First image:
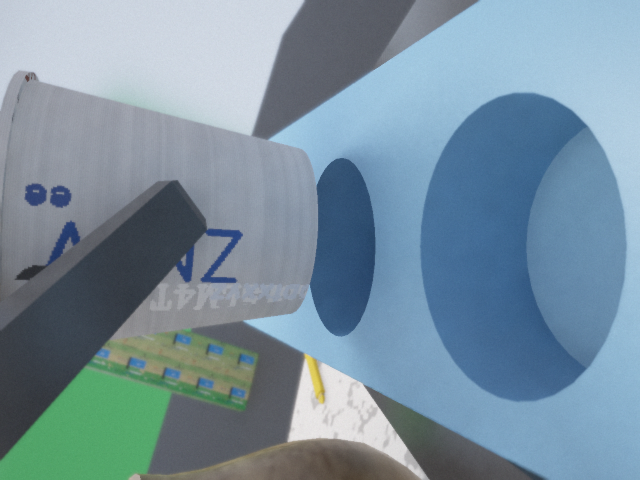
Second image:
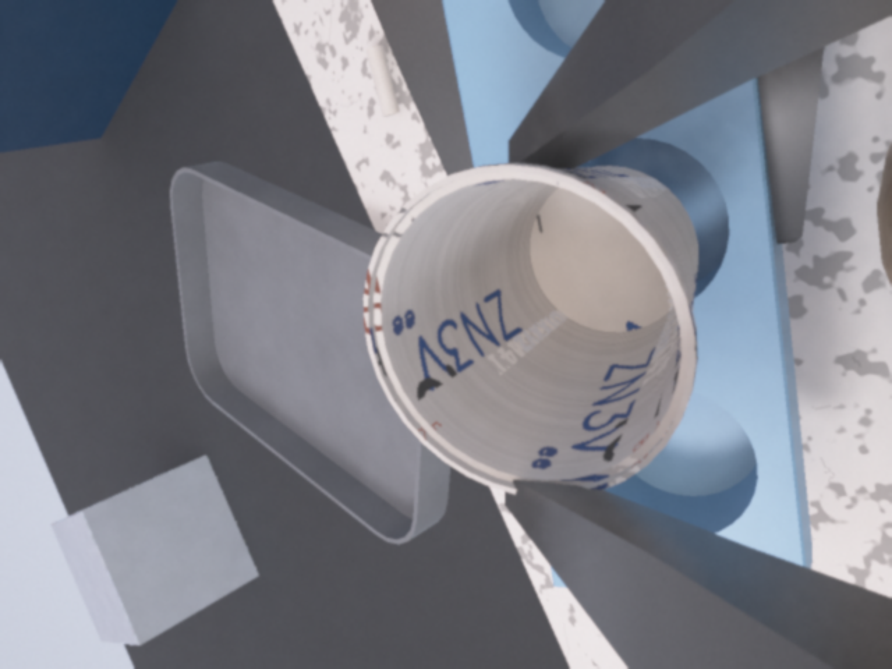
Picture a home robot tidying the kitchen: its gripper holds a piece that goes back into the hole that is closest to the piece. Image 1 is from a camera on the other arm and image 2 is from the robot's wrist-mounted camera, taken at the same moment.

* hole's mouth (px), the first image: (336, 246)
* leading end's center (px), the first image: (291, 230)
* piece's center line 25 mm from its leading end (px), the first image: (186, 225)
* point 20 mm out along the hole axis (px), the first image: (256, 246)
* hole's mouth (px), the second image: (633, 230)
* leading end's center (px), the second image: (609, 253)
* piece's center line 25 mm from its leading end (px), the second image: (576, 284)
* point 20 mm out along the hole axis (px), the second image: (614, 248)
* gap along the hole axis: 10.7 mm
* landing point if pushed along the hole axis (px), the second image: (619, 243)
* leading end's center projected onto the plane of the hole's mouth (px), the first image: (332, 231)
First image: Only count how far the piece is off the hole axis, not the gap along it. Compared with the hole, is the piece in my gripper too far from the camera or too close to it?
It's too far from the camera.
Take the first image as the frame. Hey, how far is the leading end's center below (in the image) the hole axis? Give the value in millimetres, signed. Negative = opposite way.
-3.8
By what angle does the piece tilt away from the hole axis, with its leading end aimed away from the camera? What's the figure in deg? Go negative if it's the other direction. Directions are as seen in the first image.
-2
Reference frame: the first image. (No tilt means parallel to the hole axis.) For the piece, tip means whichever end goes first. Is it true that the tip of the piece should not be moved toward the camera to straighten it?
Yes
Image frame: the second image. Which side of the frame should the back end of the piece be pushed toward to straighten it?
Right
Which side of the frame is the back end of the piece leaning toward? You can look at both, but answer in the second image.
Left
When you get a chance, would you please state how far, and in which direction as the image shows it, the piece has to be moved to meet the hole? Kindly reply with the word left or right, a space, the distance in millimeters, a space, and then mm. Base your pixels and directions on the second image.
right 3.2 mm
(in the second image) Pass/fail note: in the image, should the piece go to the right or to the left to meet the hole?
To the right
